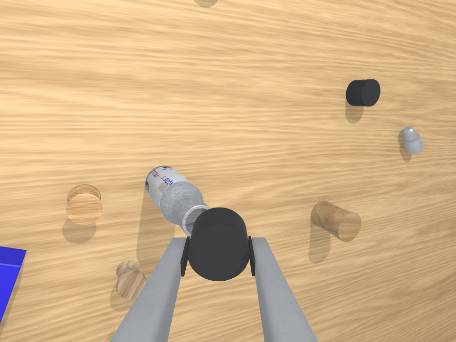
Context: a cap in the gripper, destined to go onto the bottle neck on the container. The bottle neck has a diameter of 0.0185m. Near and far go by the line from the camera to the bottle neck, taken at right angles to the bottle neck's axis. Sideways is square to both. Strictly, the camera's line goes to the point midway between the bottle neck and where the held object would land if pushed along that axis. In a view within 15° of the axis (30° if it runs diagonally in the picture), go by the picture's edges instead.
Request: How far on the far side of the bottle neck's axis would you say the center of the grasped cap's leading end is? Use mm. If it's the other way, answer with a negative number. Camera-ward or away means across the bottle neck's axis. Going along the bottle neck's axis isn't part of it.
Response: -3.7
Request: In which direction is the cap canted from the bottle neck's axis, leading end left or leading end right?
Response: right
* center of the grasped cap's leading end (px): [219, 232]
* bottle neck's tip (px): [199, 221]
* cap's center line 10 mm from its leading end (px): [219, 243]
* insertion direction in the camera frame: [-0.43, -0.23, 0.87]
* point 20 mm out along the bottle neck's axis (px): [214, 238]
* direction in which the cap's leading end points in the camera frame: [-0.01, -0.26, 0.96]
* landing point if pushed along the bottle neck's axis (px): [199, 212]
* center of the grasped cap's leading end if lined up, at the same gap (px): [218, 242]
